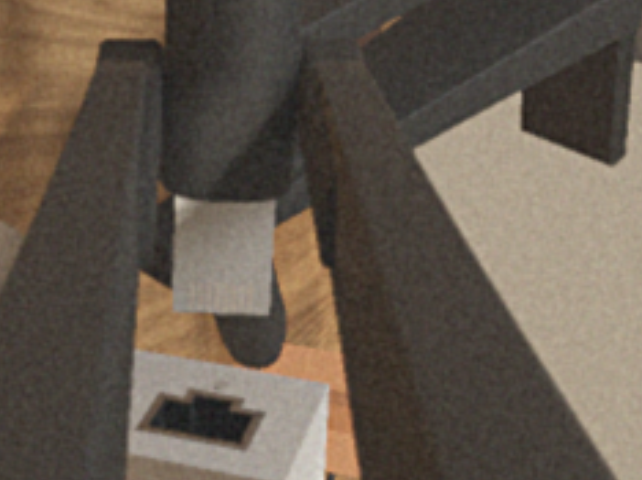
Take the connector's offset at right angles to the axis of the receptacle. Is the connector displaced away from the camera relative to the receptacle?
Yes

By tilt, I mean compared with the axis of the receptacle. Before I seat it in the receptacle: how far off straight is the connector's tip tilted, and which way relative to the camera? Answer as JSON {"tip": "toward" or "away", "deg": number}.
{"tip": "toward", "deg": 4.2}

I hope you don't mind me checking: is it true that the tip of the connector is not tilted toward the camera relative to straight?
No

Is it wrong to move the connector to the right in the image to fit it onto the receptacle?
Yes

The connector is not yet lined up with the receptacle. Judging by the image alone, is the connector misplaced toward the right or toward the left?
Toward the right

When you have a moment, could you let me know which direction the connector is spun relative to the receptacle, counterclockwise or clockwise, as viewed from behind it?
Counterclockwise

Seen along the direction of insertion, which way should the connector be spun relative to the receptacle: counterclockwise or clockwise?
It should be spun clockwise.
